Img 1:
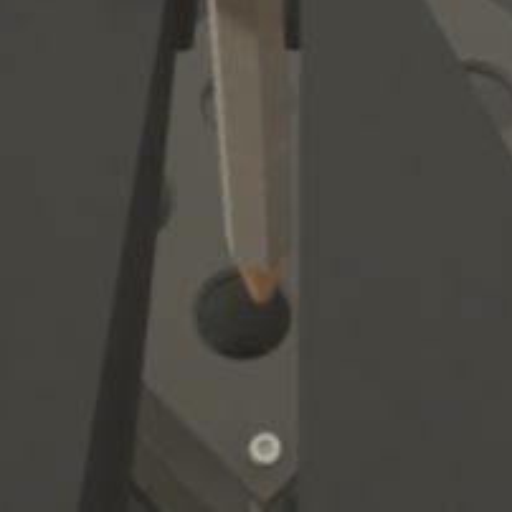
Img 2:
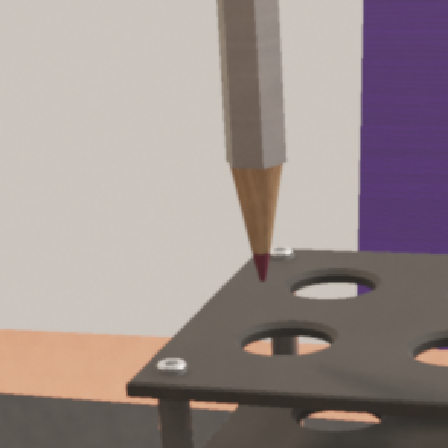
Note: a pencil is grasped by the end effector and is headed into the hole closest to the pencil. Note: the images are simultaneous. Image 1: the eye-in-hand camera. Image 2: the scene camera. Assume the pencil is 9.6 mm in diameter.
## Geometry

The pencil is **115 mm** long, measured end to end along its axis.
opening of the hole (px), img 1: (244, 313)
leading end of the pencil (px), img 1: (262, 309)
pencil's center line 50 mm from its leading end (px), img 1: (252, 112)
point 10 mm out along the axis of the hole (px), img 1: (242, 280)
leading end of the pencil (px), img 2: (262, 280)
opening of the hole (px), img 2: (286, 337)
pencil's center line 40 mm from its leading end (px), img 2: (248, 22)
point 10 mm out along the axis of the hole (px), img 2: (283, 276)
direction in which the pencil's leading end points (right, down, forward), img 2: [0.09, 0.96, 0.28]
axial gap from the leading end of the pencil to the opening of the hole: 11.1 mm
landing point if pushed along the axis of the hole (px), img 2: (266, 349)
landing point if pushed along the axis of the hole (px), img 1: (264, 344)
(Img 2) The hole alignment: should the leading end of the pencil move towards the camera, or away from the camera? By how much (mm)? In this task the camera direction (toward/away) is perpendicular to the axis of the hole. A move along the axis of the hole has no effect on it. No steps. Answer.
away, 5.1 mm
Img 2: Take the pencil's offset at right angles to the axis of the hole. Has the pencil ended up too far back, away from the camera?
No
